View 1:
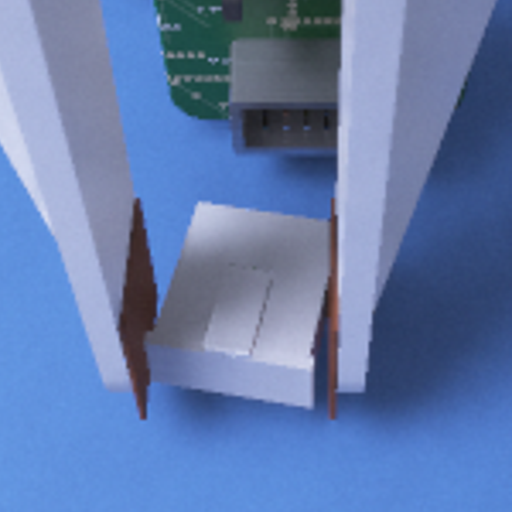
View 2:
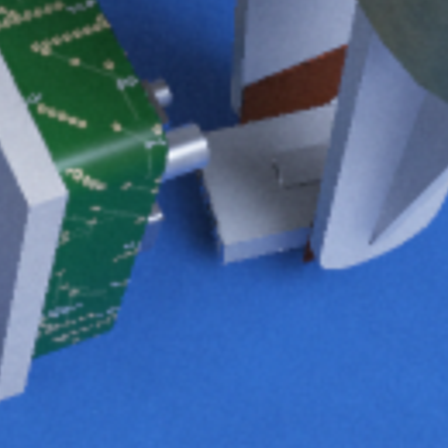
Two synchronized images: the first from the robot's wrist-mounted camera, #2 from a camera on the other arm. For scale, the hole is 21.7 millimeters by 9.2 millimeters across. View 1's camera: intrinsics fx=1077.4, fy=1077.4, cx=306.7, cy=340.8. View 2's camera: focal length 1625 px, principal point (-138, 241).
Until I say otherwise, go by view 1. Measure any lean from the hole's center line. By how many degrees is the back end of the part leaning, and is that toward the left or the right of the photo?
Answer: 11°, toward the left.

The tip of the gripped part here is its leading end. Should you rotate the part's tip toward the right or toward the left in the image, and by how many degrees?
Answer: Toward the left, 11°

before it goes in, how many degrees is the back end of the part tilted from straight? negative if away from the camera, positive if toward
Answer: +9°

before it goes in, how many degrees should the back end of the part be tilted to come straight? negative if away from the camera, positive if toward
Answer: -9°

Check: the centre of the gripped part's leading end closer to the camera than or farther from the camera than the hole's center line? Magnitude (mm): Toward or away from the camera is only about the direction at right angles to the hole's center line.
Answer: Farther, 7.0 mm

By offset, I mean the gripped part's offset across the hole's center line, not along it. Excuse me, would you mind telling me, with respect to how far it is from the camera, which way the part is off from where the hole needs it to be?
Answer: Too far from the camera

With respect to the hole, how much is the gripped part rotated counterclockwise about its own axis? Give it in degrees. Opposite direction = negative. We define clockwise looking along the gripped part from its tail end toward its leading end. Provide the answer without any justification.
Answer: 1

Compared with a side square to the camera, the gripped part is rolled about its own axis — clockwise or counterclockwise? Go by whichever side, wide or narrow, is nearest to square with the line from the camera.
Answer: Counterclockwise
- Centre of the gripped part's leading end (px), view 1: (270, 230)
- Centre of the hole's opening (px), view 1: (316, 129)
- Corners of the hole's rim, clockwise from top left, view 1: (240, 110), (392, 109), (387, 148), (244, 149)
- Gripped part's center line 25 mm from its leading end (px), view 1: (230, 368)
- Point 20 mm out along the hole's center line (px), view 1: (317, 246)
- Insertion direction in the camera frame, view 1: [0.00, -0.89, 0.45]
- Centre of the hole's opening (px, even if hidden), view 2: (126, 172)
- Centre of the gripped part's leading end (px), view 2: (206, 199)
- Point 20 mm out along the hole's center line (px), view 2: (233, 135)
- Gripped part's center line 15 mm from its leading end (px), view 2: (292, 180)
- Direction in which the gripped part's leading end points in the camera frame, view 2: [-0.97, 0.22, 0.08]
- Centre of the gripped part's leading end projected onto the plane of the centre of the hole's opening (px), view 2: (137, 224)
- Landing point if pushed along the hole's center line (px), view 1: (271, 158)
